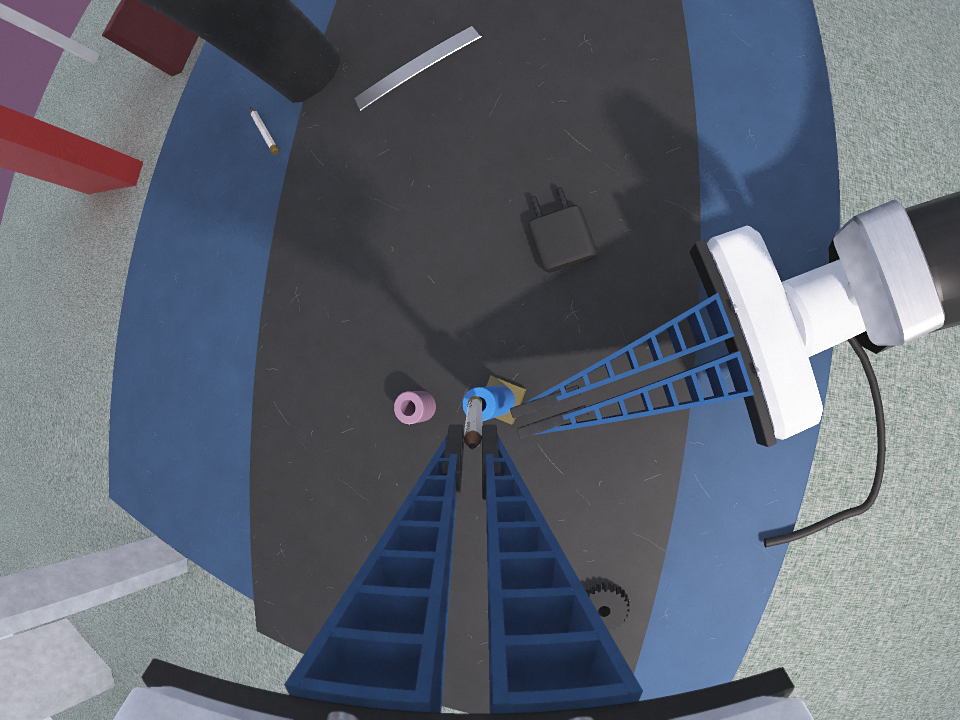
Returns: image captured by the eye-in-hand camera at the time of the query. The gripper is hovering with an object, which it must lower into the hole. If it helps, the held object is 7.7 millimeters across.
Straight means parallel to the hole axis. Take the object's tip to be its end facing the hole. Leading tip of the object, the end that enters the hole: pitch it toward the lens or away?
Toward the lens

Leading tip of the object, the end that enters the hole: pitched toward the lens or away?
Away

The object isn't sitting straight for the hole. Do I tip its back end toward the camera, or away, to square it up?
Away

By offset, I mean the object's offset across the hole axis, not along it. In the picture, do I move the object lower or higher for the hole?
Move it lower in the picture.

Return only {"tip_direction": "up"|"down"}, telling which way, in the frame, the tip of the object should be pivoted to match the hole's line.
{"tip_direction": "down"}

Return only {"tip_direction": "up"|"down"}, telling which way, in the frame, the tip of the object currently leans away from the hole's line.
{"tip_direction": "up"}

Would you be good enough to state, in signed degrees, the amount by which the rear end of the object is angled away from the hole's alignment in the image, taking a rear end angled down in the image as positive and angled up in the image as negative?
+11°
